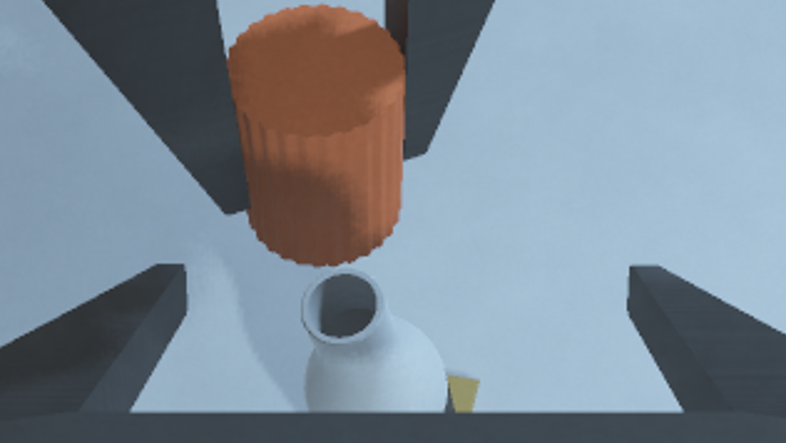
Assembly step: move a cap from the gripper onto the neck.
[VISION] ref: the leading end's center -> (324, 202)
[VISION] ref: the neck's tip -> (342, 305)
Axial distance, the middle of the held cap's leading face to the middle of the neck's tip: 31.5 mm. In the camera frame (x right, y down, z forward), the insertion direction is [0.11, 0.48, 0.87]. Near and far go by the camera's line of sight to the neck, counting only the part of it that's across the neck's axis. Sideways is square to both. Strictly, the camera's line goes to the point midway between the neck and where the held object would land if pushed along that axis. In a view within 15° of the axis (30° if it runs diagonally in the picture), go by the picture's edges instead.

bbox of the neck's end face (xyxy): [300, 267, 384, 345]
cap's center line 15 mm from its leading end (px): (319, 135)
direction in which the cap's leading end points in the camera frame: [-0.03, 0.57, 0.82]
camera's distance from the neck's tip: 18.2 cm
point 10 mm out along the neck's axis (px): (331, 279)
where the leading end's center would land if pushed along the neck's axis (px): (359, 296)
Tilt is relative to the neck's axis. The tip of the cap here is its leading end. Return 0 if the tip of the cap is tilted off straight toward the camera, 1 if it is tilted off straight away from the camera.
0
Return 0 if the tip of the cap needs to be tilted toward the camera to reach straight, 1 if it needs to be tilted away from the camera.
1
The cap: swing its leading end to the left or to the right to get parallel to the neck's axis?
right
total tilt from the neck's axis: 10°
